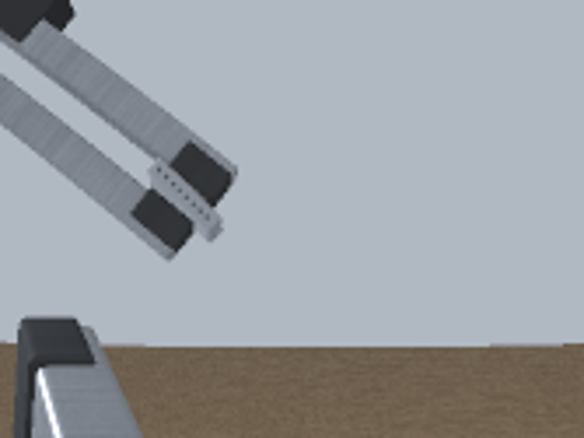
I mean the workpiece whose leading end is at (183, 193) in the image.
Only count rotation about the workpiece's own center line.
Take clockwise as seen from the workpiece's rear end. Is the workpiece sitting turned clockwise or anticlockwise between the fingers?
anticlockwise
